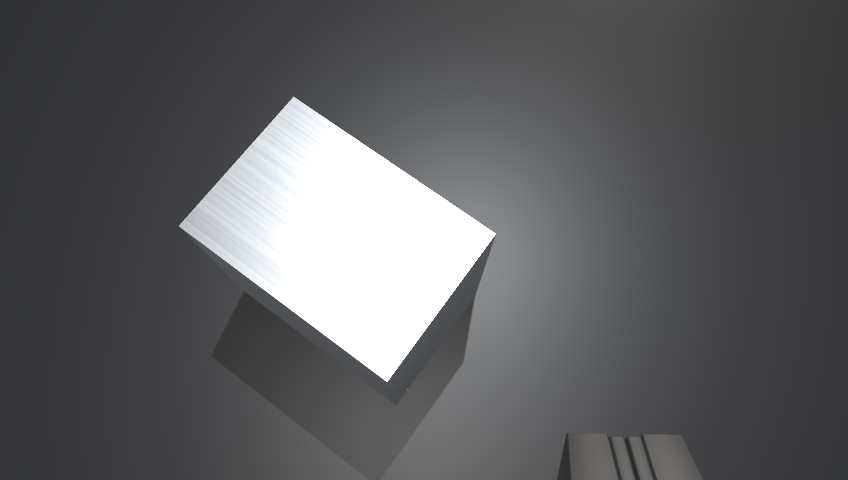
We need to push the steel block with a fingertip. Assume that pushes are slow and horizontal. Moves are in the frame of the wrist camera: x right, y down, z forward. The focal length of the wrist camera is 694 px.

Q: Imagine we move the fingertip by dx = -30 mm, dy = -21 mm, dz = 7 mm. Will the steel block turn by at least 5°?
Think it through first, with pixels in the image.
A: The push goes from (616, 464) to (424, 325).
In the image, it goes mostly left.
The center of mass is at (350, 266). Projected to the push's height, it's at (352, 274).
The push's line passes through the center of mass.
Pushing left, through the center of mass, slides it with almost no turn.
Answer: No
